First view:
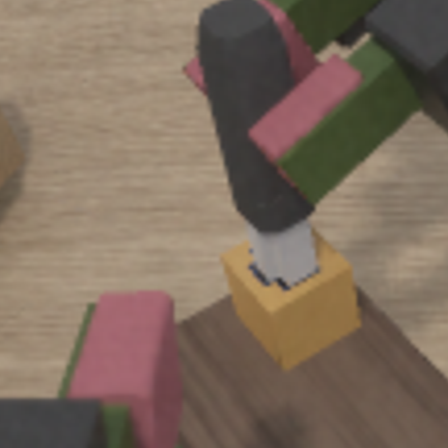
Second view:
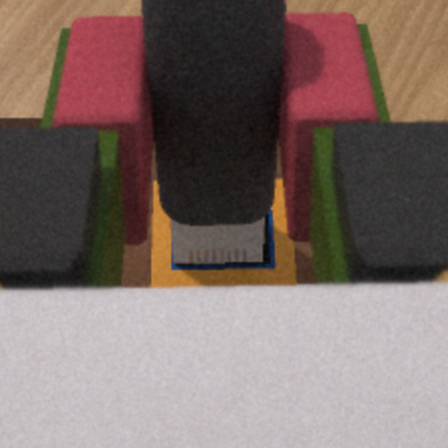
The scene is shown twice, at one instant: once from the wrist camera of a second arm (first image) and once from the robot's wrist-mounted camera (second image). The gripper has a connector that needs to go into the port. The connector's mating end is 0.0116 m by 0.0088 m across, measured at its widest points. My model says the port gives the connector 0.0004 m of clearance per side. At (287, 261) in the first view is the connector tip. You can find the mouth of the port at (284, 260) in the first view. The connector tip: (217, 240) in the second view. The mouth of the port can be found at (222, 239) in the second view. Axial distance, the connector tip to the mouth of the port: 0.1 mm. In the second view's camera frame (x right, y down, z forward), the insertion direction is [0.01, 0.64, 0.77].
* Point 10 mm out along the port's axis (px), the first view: (276, 224)
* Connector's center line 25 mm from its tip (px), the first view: (266, 165)
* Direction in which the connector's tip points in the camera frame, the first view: [0.11, 0.66, 0.74]
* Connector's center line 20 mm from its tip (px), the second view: (216, 160)
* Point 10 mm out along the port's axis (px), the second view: (222, 201)
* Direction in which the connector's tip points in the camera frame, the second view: [0.01, 0.64, 0.77]
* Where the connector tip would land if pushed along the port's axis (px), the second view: (217, 241)
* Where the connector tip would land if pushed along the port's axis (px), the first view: (287, 262)

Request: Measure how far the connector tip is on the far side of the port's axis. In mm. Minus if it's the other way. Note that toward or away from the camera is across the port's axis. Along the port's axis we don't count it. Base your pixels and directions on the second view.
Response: -0.2

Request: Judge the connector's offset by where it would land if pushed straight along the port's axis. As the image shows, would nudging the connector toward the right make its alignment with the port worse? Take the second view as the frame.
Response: No
